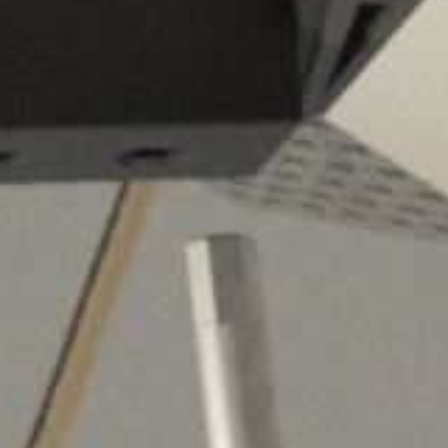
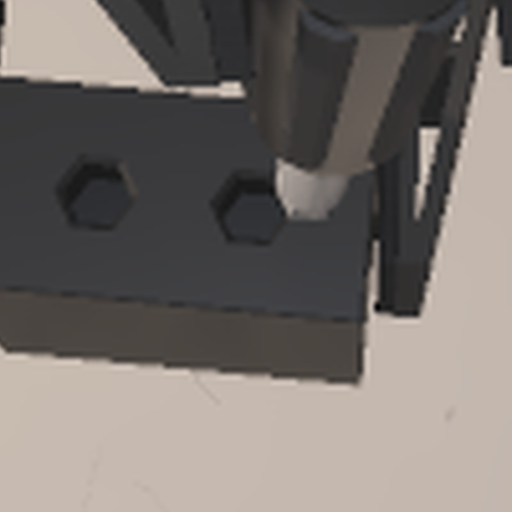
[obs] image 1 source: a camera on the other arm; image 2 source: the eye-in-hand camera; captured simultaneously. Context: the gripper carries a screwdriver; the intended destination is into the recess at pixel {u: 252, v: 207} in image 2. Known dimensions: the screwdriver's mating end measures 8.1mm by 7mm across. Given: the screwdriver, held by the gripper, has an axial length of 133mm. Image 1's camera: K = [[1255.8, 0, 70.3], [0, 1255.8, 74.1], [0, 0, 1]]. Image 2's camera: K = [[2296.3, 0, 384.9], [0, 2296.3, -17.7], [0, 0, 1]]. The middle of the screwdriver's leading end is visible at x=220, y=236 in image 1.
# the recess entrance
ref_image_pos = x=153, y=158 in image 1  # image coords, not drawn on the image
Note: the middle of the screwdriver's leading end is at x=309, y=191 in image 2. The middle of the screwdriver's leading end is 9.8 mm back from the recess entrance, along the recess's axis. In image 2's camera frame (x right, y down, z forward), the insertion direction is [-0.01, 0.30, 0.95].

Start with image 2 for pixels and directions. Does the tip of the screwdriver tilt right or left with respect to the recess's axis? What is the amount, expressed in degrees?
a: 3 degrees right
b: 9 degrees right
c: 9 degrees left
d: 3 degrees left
d
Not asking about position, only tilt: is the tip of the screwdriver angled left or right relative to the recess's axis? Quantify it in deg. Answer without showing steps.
Left, 3 degrees
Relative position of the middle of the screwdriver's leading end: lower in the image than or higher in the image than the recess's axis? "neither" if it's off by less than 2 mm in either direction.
neither
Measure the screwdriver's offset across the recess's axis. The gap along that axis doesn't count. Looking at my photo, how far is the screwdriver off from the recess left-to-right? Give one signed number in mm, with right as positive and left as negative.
+7.2 mm
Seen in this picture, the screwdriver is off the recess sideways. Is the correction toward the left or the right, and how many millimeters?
Toward the left, 7.2 mm
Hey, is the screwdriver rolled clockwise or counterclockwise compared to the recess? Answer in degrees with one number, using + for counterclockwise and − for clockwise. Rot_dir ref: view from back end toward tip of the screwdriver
+4
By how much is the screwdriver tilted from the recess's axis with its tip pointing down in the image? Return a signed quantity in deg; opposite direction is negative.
-4
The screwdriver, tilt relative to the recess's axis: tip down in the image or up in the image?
Up
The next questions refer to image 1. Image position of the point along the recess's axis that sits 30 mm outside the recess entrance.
x=169, y=418
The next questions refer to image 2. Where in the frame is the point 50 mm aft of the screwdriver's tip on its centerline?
x=326, y=120
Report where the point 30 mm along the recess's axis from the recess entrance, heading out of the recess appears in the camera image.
x=240, y=150
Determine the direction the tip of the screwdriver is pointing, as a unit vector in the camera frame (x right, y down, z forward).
[-0.07, 0.23, 0.97]
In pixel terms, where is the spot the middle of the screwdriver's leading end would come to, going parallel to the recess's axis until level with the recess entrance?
x=310, y=208
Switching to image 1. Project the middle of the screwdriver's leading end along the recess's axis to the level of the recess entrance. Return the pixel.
x=214, y=155
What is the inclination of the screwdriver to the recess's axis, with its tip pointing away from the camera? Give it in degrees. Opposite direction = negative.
-5
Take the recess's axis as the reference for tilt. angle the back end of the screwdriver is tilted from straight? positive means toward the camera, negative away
-5°
